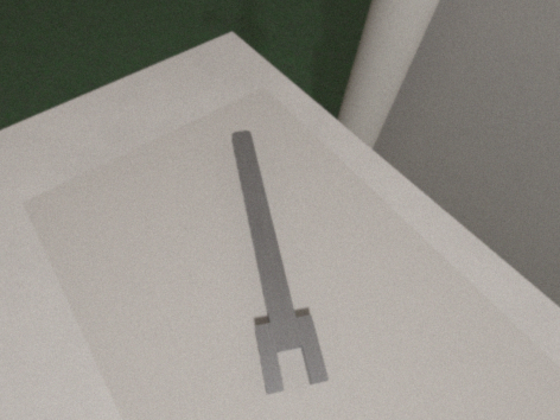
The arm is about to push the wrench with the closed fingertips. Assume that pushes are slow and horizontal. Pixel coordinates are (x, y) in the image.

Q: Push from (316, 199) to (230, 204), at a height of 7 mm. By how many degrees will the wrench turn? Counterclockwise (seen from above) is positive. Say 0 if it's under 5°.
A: 20

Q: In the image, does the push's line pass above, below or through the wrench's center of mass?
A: Above it

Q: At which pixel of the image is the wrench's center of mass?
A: (266, 248)

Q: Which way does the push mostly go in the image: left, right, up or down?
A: left
